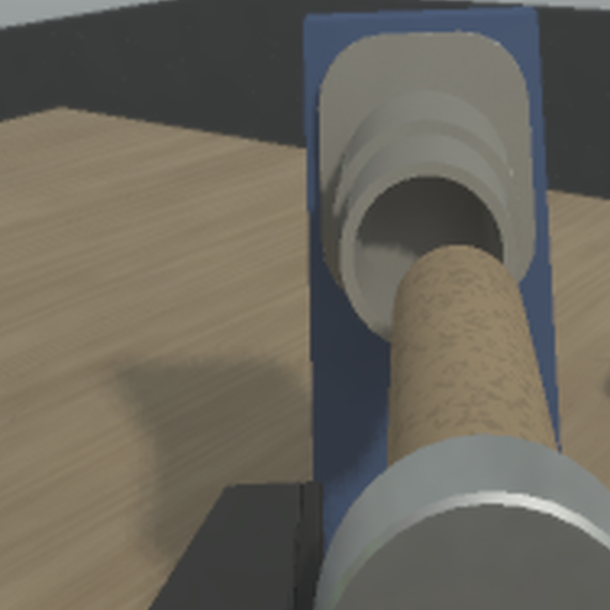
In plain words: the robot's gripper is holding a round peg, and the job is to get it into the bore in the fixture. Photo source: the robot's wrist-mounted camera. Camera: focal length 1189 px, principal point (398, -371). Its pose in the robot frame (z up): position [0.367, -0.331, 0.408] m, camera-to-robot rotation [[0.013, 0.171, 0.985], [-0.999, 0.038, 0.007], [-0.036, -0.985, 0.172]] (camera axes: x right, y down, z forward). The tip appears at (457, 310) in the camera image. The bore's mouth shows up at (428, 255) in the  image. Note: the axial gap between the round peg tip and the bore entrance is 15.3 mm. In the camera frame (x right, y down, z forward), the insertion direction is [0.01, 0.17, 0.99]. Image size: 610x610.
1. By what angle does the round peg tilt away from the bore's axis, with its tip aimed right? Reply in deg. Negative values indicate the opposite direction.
0

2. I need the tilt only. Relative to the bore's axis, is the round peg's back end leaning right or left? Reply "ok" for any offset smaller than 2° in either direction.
ok

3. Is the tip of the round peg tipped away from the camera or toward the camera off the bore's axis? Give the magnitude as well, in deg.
0°

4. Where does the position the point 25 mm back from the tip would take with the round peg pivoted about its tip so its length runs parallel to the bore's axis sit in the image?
(466, 401)

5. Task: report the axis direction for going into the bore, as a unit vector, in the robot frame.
[1.00, 0.00, 0.00]

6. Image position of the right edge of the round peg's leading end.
(509, 307)

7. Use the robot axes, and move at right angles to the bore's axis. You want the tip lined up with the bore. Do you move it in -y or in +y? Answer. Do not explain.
+y

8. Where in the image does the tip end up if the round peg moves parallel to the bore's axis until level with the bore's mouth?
(453, 268)

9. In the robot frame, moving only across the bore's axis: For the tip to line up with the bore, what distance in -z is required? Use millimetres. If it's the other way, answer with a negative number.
-1.8

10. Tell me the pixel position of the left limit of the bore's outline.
(353, 260)

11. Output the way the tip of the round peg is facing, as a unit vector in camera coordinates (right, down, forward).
[0.01, 0.17, 0.99]

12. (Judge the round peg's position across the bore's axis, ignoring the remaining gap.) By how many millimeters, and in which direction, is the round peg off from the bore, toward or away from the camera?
1.9 mm away from the camera

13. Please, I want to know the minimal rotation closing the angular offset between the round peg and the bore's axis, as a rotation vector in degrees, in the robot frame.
[0, 0, 0]
